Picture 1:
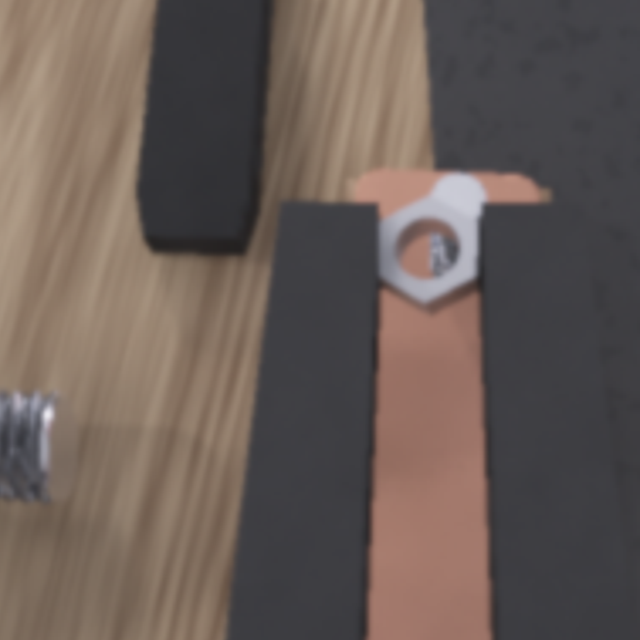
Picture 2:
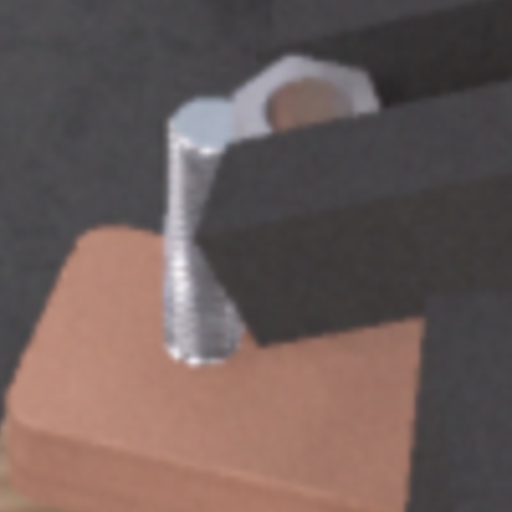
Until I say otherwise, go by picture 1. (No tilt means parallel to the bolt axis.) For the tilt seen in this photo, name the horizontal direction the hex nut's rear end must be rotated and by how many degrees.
Right, 6°

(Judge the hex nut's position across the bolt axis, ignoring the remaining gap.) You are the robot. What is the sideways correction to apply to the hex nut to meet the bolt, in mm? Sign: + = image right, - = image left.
+2.3 mm

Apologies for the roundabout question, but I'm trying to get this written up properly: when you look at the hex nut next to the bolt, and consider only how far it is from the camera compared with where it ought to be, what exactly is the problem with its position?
It's too close to the camera

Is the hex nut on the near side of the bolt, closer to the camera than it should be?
Yes

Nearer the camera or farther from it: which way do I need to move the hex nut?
Farther from it.
